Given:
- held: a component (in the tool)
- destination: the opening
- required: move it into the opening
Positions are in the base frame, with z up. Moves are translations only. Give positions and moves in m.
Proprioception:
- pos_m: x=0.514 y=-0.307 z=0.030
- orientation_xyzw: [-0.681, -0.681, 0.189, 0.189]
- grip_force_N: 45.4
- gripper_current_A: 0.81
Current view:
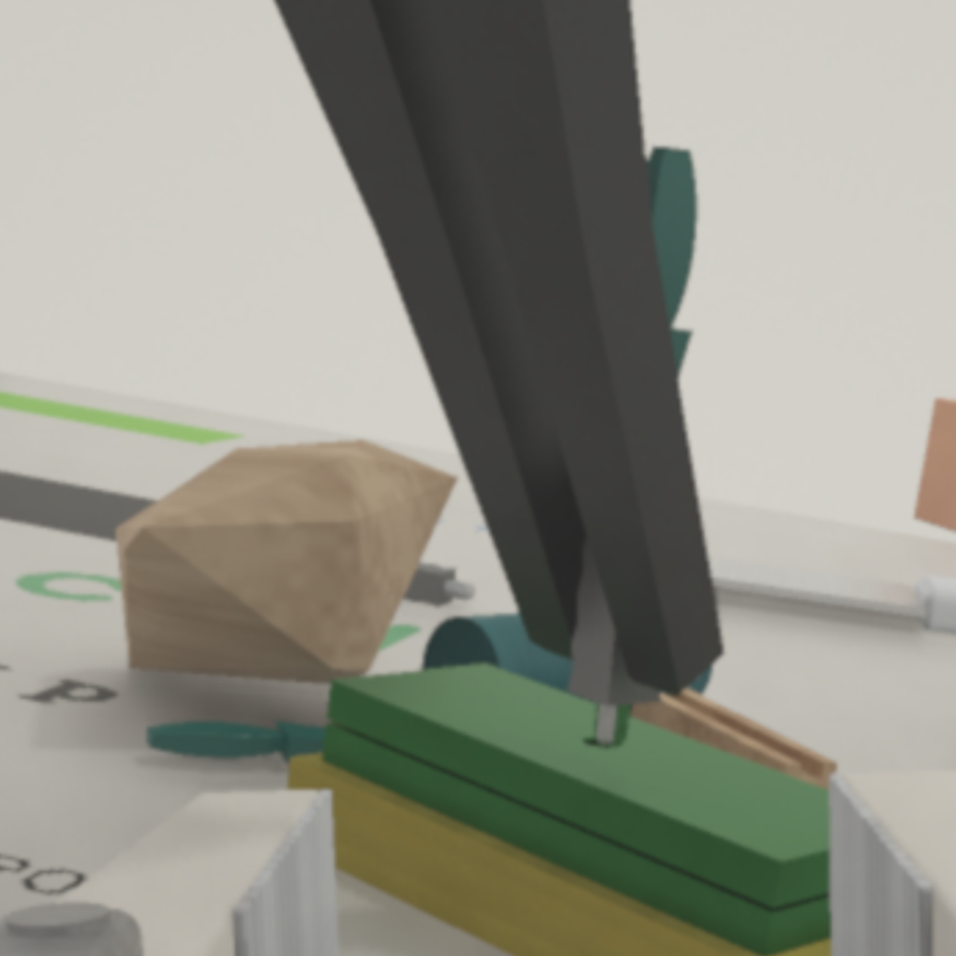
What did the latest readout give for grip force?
45.4 N

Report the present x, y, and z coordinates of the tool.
x=0.514 y=-0.307 z=0.030

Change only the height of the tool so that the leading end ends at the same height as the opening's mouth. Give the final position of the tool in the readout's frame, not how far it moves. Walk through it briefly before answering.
Now at x=0.514 y=-0.307 z=0.030
Move by x=0.000 y=0.000 z=-0.003
x: 0.514 + 0.000 = 0.514
y: -0.307 + 0.000 = -0.307
z: 0.030 - 0.003 = 0.027
Answer: x=0.514 y=-0.307 z=0.027

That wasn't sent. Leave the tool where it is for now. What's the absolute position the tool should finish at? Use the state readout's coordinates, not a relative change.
x=0.514 y=-0.307 z=0.030
